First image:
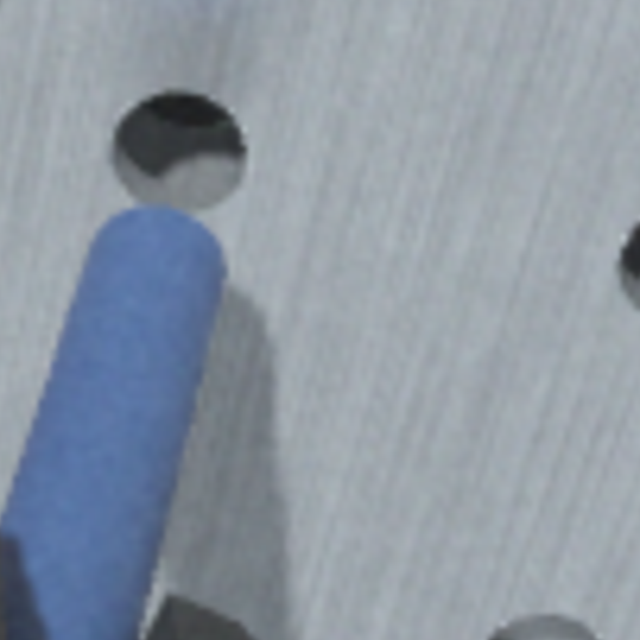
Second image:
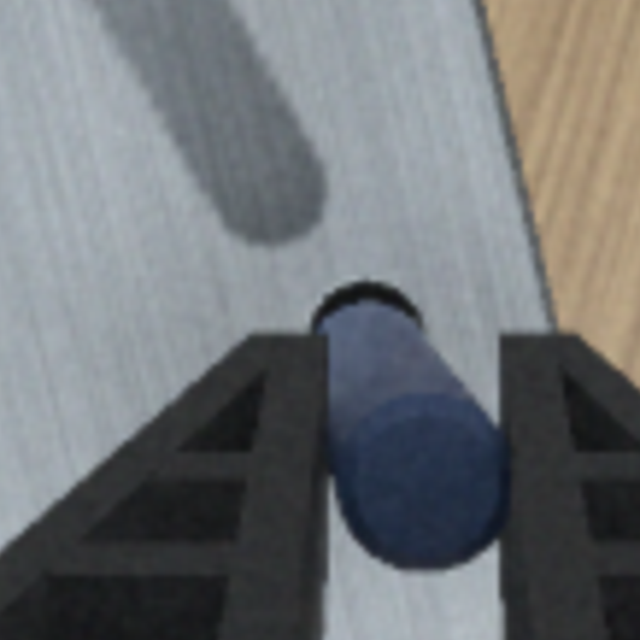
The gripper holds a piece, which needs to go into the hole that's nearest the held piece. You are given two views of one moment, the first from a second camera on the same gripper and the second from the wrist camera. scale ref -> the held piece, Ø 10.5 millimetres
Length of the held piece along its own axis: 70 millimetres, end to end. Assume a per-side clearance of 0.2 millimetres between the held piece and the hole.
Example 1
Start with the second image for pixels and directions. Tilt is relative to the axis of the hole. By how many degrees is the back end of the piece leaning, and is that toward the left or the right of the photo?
2°, toward the right.
